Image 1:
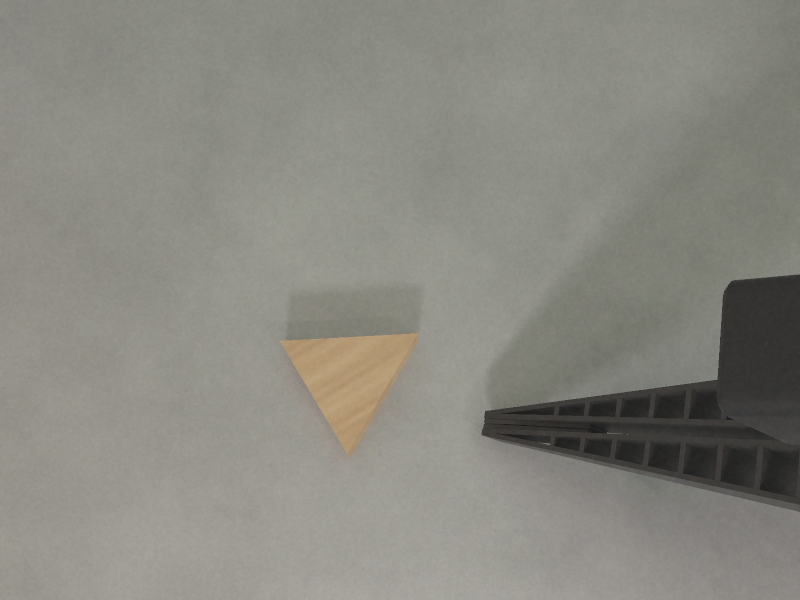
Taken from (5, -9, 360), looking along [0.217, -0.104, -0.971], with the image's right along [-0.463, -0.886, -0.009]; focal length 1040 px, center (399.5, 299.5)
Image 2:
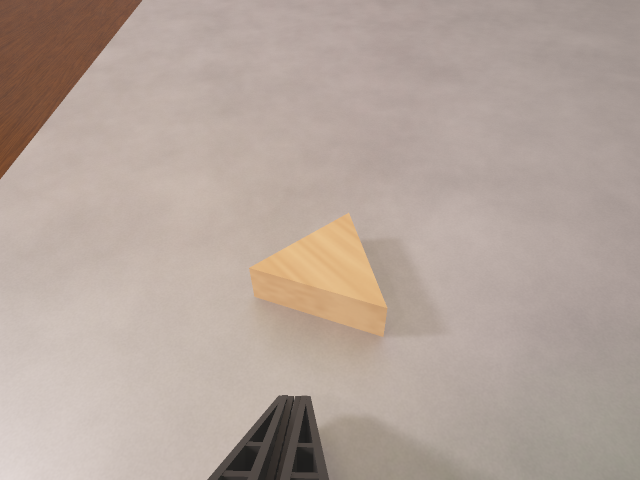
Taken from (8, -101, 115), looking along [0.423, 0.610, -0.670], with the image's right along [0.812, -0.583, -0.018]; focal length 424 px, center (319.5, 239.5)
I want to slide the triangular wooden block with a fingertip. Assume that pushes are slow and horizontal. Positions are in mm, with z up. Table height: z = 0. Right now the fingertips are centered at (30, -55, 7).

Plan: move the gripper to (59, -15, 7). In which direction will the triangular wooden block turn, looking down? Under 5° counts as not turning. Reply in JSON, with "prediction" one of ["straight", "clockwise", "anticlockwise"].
{"prediction": "clockwise"}

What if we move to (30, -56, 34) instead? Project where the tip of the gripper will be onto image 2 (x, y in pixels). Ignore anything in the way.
(291, 366)

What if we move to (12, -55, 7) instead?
(229, 461)

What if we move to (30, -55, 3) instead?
(295, 423)
